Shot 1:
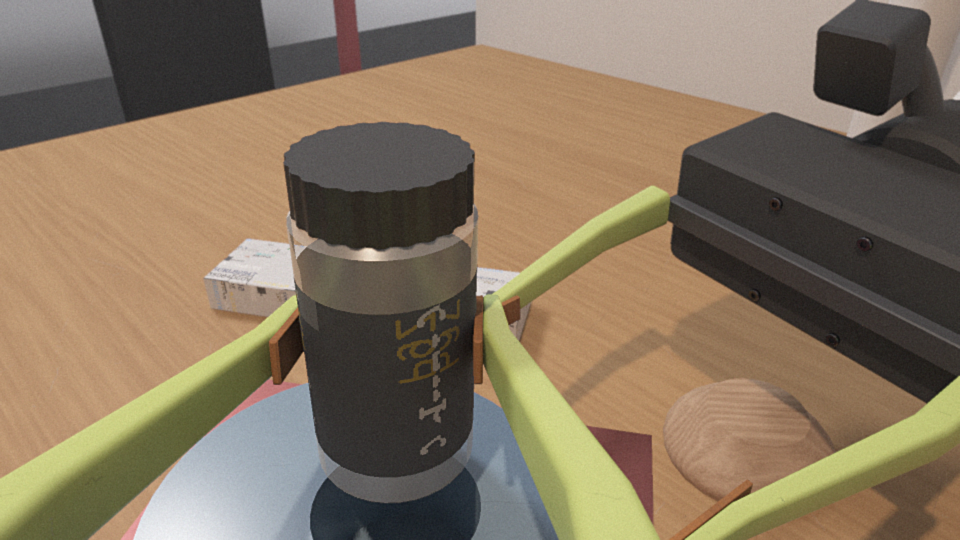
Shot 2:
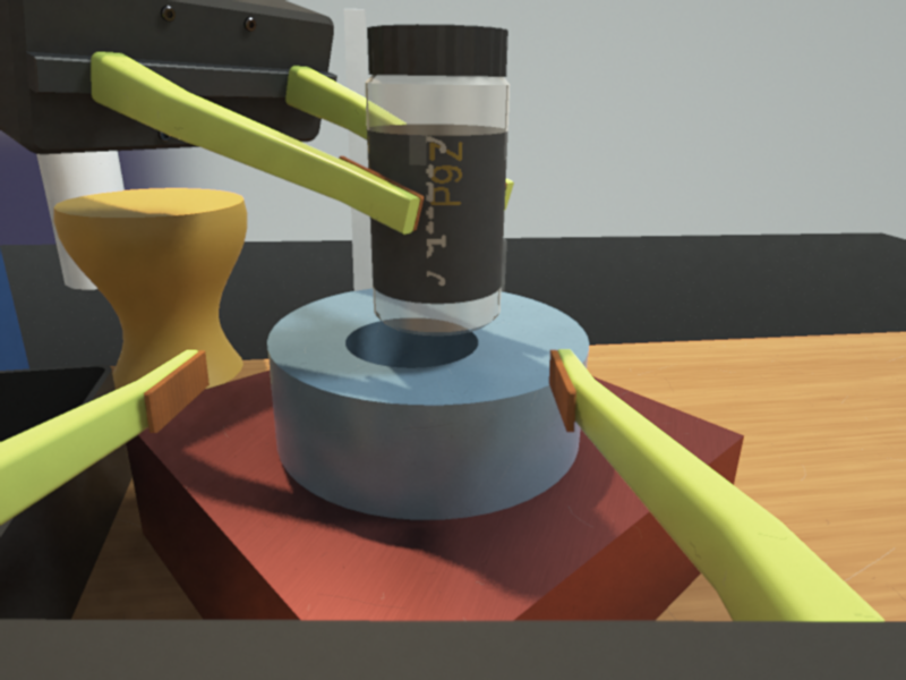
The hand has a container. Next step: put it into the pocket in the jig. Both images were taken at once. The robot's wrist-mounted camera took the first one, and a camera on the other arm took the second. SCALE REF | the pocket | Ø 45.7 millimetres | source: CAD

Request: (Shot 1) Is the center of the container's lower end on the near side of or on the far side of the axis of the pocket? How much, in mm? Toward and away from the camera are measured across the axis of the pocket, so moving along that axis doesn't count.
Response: Far side, 10.1 mm

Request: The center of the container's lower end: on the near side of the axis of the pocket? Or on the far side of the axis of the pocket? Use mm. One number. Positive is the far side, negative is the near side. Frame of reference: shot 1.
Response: 10.1

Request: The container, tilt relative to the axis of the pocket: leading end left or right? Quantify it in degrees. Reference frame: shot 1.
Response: Left, 1°

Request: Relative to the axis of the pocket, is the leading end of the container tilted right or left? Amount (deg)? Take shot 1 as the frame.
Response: Left, 1°

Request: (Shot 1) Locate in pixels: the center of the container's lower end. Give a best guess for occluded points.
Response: (396, 446)

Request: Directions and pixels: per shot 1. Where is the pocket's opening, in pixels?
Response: (396, 506)

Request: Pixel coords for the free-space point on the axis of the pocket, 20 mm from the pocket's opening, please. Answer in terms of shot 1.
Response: (391, 453)

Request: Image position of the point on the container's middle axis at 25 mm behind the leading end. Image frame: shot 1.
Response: (392, 375)

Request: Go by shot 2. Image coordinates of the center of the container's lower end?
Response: (437, 313)

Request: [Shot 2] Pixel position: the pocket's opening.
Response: (412, 340)

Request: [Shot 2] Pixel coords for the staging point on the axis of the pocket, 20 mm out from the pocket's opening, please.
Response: (412, 284)

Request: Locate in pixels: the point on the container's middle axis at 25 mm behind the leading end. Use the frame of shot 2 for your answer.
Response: (437, 239)

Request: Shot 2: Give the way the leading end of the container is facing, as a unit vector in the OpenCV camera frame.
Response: [-0.01, 0.93, 0.37]

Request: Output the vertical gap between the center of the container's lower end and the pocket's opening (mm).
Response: 11.9 mm

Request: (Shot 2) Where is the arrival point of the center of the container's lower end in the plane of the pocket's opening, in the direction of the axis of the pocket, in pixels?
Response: (436, 347)

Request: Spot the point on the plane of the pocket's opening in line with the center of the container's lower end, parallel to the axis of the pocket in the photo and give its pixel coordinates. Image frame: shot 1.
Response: (399, 476)

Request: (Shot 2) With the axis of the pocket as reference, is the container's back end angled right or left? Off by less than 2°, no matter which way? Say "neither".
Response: neither
